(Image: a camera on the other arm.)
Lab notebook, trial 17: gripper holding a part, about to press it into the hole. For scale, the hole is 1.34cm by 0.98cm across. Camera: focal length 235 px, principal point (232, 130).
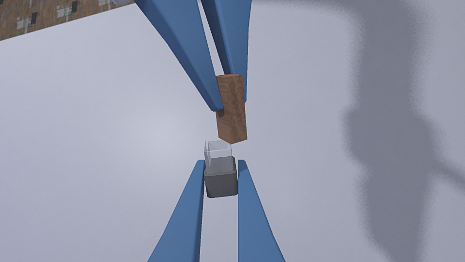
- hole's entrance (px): (217, 144)
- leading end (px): (232, 138)
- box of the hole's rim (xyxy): [207, 138, 227, 150]
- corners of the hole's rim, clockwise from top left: (208, 140), (226, 138), (227, 148), (207, 150)
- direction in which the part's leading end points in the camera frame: [0.09, 0.94, 0.31]
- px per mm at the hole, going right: 2.0
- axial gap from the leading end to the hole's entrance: 2.3 mm
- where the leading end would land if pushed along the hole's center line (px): (232, 142)
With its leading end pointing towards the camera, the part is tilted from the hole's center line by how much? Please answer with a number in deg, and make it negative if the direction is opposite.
0
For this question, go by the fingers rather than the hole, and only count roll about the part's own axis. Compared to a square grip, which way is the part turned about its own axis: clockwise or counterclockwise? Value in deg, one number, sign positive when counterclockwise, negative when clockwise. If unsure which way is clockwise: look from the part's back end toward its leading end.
0
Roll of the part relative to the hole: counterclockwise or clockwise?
counterclockwise
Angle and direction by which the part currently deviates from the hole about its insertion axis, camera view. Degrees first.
28° counterclockwise
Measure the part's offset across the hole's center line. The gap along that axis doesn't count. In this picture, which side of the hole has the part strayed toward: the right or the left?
It has strayed toward the right.
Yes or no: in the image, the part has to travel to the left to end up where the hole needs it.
Yes
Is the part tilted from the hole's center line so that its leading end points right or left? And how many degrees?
0 degrees
